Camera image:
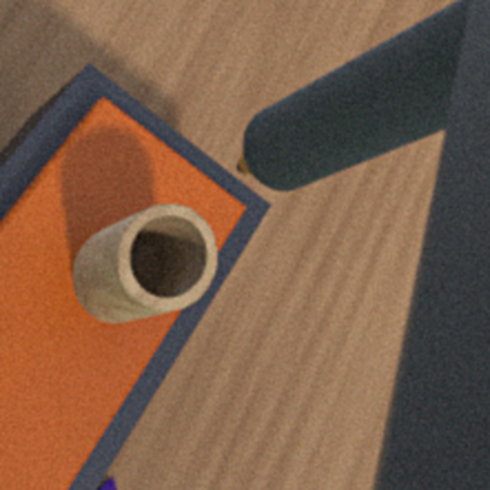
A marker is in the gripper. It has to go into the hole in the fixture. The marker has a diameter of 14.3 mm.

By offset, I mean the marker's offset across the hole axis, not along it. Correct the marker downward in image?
Yes

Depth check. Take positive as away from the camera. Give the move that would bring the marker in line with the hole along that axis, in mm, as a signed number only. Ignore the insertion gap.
-3.3

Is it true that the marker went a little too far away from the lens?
Yes

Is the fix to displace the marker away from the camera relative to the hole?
No
